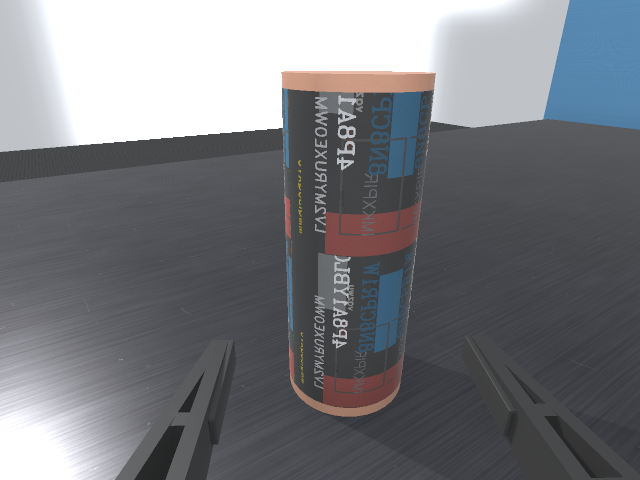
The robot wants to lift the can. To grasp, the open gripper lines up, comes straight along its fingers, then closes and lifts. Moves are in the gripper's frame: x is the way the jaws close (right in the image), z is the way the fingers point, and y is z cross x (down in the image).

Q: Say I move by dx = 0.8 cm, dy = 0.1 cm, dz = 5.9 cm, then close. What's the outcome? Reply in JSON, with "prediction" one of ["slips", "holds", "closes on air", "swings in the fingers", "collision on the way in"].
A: {"prediction": "holds"}

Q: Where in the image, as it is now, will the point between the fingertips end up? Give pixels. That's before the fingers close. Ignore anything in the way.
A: (354, 255)
